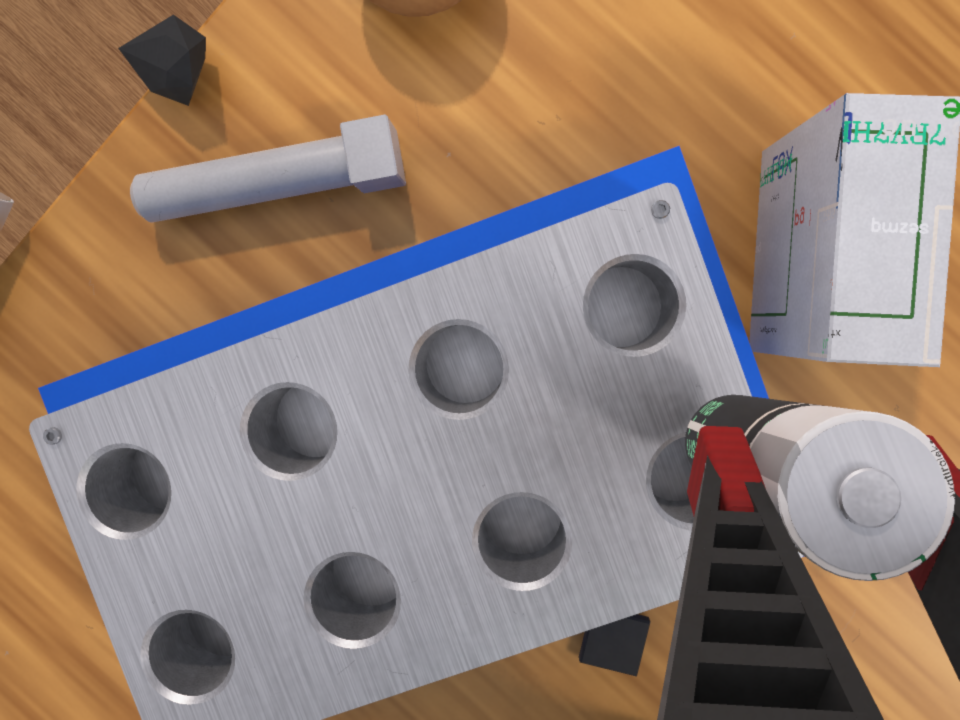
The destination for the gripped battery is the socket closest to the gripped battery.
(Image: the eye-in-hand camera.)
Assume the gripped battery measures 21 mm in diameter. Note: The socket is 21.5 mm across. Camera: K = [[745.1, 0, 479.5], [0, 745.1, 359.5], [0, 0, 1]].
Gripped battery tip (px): (734, 442)
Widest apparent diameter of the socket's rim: 91 px
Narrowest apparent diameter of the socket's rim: 88 px
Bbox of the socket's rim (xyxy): [652, 436, 743, 525]
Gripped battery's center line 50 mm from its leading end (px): (811, 474)
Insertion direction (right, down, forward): [0.05, -0.05, 1.00]
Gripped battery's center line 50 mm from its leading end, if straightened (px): (830, 497)
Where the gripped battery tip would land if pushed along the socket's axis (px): (715, 432)

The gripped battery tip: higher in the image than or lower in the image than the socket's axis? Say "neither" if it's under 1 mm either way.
Higher

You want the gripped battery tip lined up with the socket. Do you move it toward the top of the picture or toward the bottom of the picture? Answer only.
Down

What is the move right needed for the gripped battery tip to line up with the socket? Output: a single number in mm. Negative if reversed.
-4

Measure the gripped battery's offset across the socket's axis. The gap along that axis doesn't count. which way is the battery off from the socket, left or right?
right

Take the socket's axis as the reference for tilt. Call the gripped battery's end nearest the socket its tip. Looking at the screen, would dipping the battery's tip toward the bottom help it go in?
No

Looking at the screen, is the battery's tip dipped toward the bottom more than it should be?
Yes

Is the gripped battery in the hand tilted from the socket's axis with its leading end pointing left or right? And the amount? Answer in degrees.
Right, 3°

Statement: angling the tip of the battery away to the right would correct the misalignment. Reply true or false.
false
